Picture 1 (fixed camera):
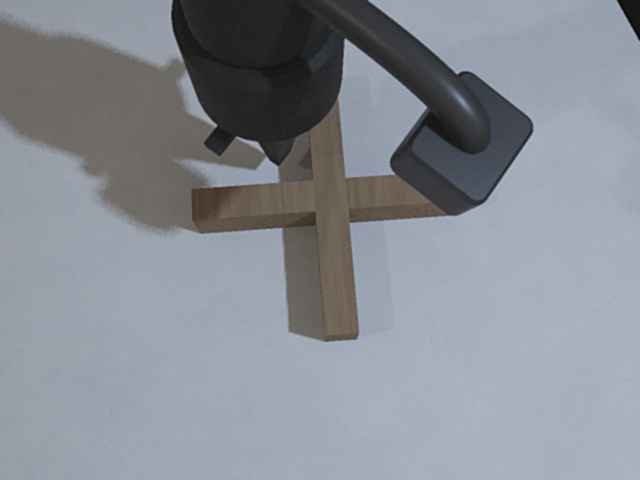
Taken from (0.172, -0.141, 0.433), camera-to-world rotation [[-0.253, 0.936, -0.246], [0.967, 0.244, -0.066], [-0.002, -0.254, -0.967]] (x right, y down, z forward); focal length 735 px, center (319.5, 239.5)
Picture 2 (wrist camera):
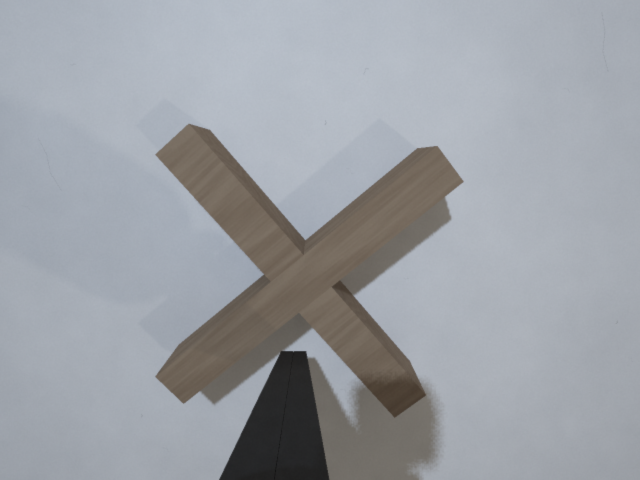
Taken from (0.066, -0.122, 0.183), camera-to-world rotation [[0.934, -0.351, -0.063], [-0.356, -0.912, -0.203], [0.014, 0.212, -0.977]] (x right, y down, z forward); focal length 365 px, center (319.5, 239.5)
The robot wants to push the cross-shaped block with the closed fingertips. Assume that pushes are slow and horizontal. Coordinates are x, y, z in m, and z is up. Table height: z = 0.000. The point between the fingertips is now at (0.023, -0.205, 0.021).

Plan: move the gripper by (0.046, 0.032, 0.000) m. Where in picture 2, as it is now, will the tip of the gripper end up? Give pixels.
(362, 264)

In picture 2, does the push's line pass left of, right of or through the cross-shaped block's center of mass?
Right of it

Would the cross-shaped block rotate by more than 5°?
Yes.

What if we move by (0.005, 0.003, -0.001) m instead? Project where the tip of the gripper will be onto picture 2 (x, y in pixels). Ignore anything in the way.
(302, 345)

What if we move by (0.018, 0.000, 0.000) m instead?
(328, 343)

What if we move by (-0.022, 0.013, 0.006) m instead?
(238, 353)
